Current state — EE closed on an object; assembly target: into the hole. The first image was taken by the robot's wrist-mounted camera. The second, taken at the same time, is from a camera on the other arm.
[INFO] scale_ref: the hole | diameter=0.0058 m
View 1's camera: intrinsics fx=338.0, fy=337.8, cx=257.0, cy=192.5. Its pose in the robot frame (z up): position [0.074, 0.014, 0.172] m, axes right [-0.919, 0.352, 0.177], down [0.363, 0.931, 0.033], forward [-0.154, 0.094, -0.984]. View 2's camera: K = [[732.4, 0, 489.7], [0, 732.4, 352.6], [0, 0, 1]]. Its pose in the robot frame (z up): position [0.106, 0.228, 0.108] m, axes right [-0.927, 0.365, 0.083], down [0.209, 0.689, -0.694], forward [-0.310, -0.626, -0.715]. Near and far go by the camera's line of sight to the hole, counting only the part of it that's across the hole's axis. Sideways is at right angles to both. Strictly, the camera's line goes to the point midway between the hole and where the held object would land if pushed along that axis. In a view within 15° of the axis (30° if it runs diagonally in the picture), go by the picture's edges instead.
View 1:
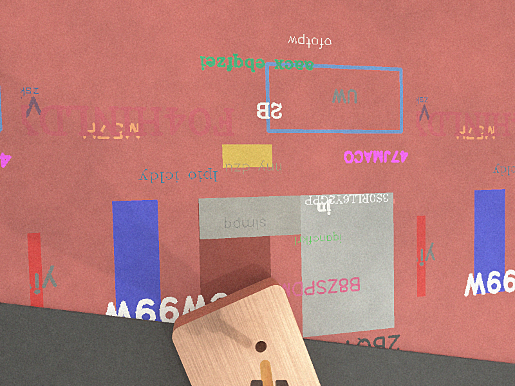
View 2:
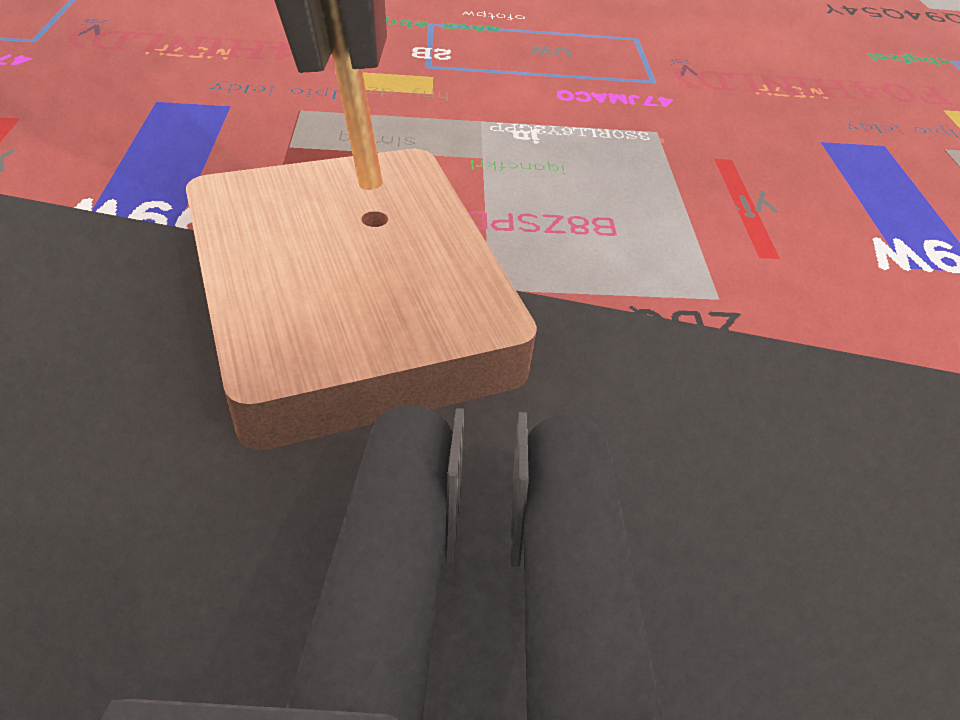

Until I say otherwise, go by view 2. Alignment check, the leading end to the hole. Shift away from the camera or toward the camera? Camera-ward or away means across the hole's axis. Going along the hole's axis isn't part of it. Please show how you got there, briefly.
View 2: leading end at (370, 183), hole at (374, 219)
View 1: leading end at (265, 365), hole at (260, 346)
Let g be the gap along the axis, d the offset away from view 2's camera, and s the offset to the right in view 2
s ≈ -0.5 mm
In view 2 it looks 7.0 mm out along the axis: 0.81 g + 0.58 d = 7.0
In view 1 it looks 7.8 mm out along the axis: 0.47 g - 0.86 d + 0.21 s = 7.8
Solving: g = 10.9 mm, d = -3.2 mm
=> Away
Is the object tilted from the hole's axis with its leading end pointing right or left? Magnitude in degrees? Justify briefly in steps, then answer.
Leading end at (370, 183)
30 mm back along its center line: (340, 30)
If it were straight, that would be at (365, 34)
The difference has a component of 24.3 px left
At about 5.84 px/mm, that's 24.3 / 5.84 = 4.2 mm
Its tail end leans asin(4.2 / 30) = 8° that way, so its leading end points right
=> 8° right
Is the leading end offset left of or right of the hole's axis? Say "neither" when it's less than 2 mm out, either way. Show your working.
Leading end at (370, 183), hole at (374, 219)
Gap along the axis ≈ 11.0 mm
Pushed straight in, it lands at (372, 227)
Its miss has a component of 2.4 px left
Scale that way ≈ 4.71 px/mm
Offset = 2.4 / 4.71 = 0.5 mm
=> neither
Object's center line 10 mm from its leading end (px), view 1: (266, 376)
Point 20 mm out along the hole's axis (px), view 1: (269, 369)
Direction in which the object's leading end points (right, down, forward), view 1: [-0.03, 0.03, 1.00]
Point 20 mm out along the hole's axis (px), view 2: (371, 135)
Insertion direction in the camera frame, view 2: [-0.08, 0.69, 0.72]
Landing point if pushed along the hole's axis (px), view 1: (260, 353)
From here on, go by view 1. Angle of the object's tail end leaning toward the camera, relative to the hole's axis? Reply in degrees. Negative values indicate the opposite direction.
6
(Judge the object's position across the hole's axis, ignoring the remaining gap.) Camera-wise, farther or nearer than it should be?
Farther
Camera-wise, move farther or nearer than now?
Nearer
